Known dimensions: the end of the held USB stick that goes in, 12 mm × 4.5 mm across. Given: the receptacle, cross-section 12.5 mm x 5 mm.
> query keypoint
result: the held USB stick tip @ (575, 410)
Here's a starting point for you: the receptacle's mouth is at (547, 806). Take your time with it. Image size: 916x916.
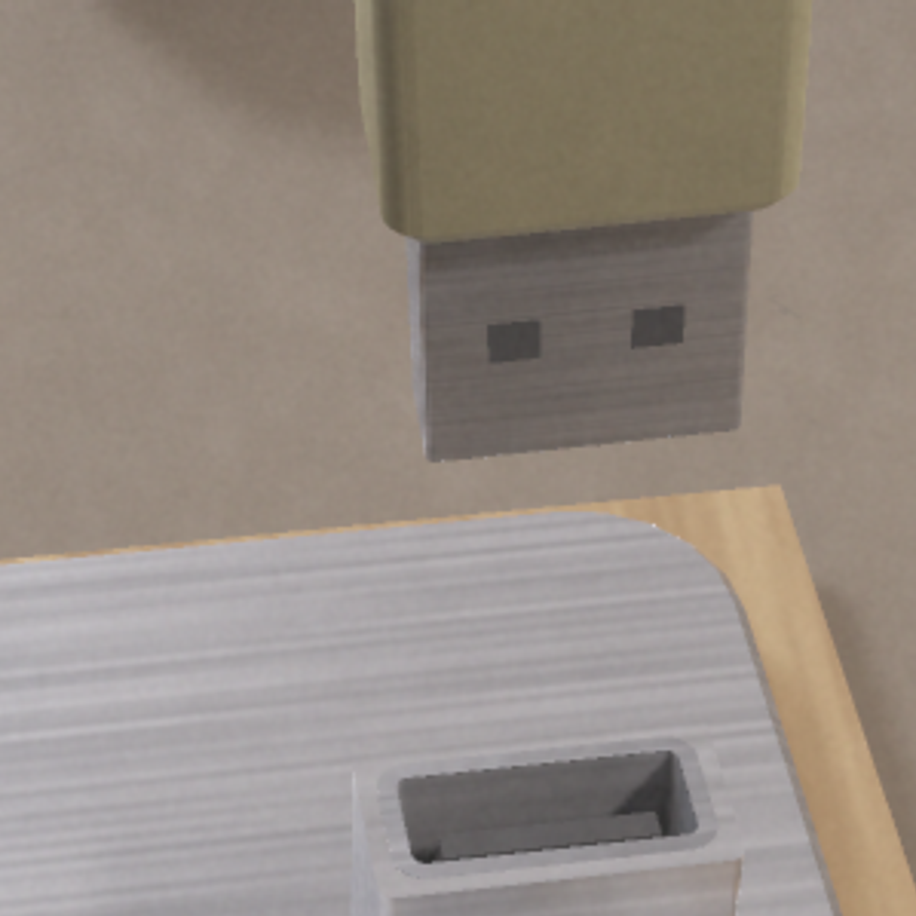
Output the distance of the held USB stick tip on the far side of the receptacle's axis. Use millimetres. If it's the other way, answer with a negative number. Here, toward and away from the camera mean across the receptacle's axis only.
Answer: 0
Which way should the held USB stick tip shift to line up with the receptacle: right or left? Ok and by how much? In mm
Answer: 0 mm
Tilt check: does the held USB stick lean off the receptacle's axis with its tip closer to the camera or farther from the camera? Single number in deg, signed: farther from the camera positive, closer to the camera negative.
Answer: 1.9
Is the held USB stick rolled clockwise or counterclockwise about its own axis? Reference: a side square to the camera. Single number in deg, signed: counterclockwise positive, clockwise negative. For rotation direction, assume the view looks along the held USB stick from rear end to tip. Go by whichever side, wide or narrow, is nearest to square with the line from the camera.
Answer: 9.1
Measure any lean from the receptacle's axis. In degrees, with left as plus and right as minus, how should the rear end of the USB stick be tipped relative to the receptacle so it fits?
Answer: -2.8°
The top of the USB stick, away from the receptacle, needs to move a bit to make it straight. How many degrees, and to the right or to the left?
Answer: 2.8° to the right
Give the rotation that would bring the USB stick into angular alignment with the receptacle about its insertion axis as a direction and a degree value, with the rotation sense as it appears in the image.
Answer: anticlockwise 2.3 deg
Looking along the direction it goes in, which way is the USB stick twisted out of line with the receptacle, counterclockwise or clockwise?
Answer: It's twisted 2.3° clockwise out of line.
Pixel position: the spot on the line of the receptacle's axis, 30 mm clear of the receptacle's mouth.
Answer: (587, 240)
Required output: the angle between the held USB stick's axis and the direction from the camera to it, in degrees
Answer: 47.6
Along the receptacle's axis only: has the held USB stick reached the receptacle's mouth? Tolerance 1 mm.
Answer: No
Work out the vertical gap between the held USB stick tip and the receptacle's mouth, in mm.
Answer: 22
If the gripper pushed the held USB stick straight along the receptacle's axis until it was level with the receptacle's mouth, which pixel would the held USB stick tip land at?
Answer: (547, 808)
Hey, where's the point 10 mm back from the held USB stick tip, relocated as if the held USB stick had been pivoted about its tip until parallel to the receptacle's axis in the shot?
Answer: (591, 192)
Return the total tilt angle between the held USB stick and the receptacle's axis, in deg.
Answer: 3.4
